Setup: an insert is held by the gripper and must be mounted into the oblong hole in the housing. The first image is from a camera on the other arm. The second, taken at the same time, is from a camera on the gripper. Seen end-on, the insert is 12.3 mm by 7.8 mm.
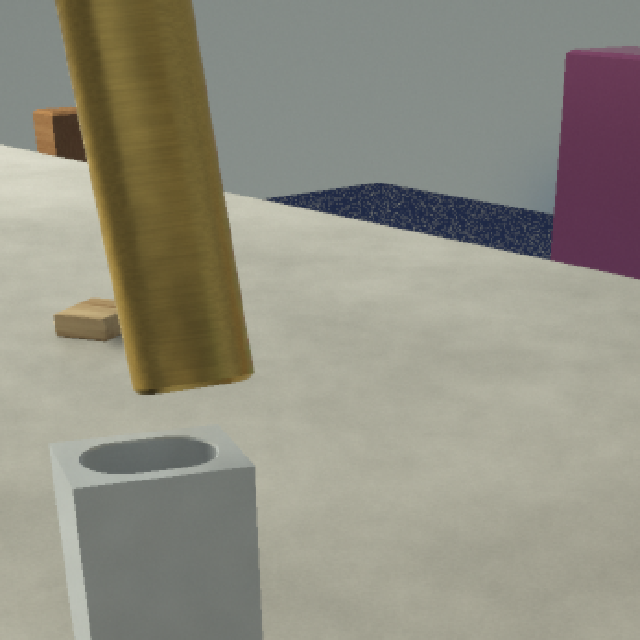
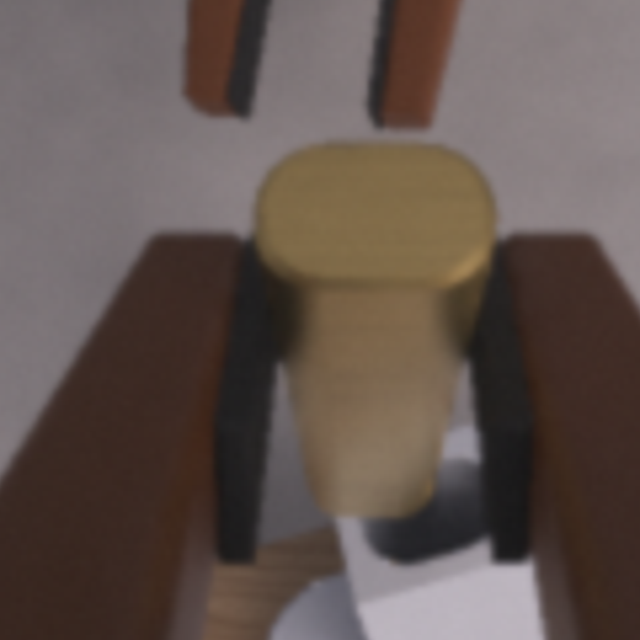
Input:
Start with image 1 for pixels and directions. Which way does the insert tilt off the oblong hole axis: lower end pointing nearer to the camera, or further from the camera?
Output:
nearer

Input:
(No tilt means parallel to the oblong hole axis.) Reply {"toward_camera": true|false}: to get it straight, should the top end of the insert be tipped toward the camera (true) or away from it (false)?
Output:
{"toward_camera": true}

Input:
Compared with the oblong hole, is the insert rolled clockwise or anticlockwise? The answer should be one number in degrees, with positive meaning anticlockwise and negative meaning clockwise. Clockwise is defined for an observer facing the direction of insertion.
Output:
-14

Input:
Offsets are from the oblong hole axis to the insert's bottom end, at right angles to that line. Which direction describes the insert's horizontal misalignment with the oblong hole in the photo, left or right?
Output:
Right

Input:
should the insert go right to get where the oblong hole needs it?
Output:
no

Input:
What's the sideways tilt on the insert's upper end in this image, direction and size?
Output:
Left, 6°

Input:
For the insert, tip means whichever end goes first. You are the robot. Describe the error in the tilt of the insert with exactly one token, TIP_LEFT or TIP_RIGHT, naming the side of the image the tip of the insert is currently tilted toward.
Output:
TIP_RIGHT

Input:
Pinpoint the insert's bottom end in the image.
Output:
(194, 386)

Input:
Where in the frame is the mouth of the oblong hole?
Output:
(149, 454)

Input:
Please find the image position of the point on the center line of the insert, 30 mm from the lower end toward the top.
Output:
(134, 58)

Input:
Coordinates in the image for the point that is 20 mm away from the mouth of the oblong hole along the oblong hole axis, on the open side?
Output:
(132, 254)

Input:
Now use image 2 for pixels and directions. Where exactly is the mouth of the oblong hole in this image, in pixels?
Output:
(429, 508)

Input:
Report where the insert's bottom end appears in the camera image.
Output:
(370, 475)

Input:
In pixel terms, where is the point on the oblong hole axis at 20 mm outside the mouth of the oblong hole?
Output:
(410, 421)

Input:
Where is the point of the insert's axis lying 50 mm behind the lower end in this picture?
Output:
(373, 340)

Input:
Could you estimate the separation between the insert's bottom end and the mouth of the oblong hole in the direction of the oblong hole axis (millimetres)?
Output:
7.2 mm

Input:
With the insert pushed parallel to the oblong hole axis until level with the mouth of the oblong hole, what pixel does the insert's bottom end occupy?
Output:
(379, 504)

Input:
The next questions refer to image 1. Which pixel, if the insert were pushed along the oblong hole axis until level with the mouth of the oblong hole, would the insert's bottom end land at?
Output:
(199, 454)
